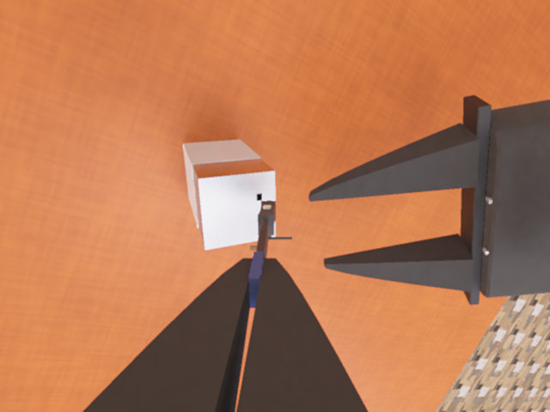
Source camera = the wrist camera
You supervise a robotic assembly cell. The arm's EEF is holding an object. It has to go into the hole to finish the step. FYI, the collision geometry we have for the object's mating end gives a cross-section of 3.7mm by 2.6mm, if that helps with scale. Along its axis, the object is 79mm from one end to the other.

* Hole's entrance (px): [259, 197]
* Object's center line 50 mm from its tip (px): [262, 248]
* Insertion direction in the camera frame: [-0.36, -0.35, 0.86]
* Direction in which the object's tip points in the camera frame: [0.00, -0.33, 0.95]
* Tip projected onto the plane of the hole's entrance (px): [263, 195]
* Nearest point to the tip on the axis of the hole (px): [265, 204]

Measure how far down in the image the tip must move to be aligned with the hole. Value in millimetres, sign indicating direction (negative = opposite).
0.3

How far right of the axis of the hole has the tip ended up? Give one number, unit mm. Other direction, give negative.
2.3

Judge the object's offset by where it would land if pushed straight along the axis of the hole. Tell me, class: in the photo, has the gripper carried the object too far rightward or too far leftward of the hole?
It has carried it too far rightward.

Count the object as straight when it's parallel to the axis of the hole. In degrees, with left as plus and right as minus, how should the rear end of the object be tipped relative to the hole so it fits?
-21°

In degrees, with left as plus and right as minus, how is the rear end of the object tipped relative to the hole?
+21°

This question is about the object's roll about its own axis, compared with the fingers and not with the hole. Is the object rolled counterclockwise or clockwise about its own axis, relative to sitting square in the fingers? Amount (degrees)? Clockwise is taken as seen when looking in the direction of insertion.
Can't tell exactly from this view: somewhere between 10° clockwise and 27° counterclockwise. A closer look or another angle would help.

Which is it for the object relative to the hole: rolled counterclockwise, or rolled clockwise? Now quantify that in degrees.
Can't tell exactly from this view: probably between 25° clockwise and 12° counterclockwise. I'd look again from closer, or from another side.
